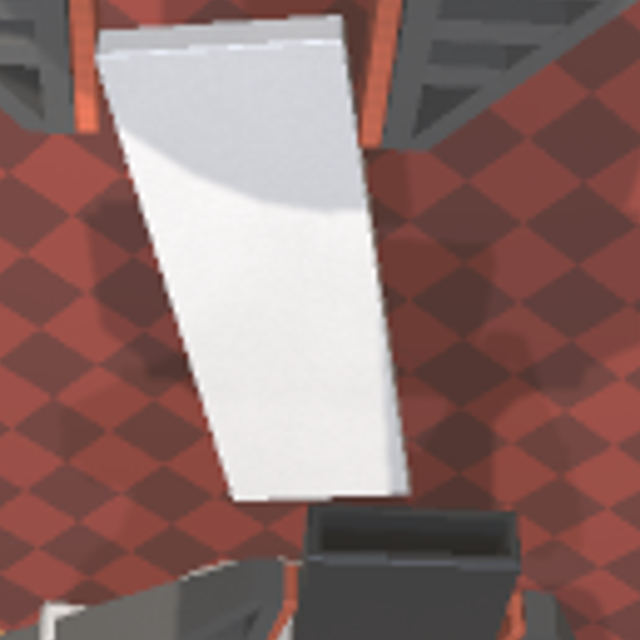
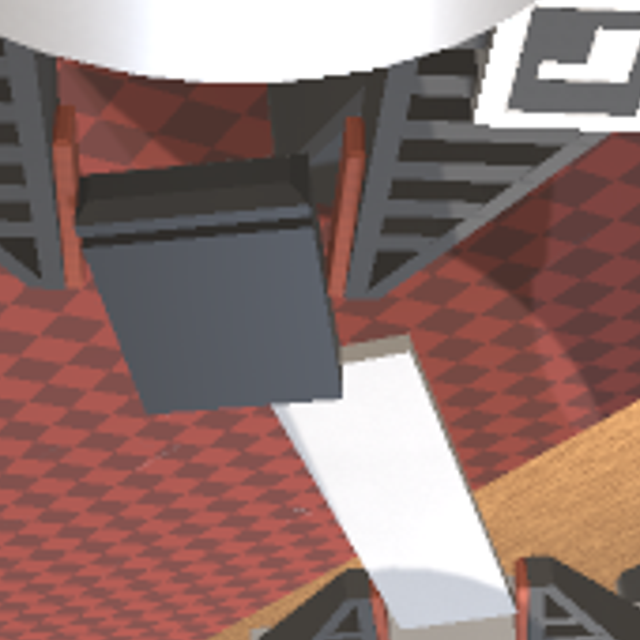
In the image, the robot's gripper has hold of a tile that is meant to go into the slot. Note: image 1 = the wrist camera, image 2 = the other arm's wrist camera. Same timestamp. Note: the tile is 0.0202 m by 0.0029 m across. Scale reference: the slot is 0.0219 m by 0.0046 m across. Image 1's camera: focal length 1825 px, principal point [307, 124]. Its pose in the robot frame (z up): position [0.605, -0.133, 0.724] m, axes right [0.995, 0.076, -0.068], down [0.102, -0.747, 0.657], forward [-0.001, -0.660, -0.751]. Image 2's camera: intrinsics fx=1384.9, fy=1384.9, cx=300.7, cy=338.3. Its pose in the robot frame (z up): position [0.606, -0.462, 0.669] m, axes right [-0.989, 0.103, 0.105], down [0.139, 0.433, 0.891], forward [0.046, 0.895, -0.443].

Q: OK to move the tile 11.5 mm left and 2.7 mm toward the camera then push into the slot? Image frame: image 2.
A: No. Tilt the tile's rear end 10° left and 2° away from the camera, pivoting on its leading end. Then make that move, and push it straight in.
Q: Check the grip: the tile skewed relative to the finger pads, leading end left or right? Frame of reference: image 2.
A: Left
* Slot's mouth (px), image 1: [414, 534]
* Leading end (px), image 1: [321, 487]
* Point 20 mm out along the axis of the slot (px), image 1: [434, 450]
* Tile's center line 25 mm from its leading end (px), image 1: [296, 377]
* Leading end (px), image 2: [331, 356]
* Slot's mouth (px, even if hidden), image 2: [244, 384]
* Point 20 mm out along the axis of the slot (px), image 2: [267, 466]
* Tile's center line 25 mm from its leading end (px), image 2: [379, 454]
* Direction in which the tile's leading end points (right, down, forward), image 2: [-0.29, -0.56, -0.77]
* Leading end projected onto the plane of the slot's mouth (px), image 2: [330, 348]
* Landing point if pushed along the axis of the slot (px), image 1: [320, 494]
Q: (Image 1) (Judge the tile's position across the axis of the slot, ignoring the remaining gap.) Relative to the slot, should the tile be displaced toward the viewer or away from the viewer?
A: Toward the viewer
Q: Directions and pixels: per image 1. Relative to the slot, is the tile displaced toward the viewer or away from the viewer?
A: Away from the viewer
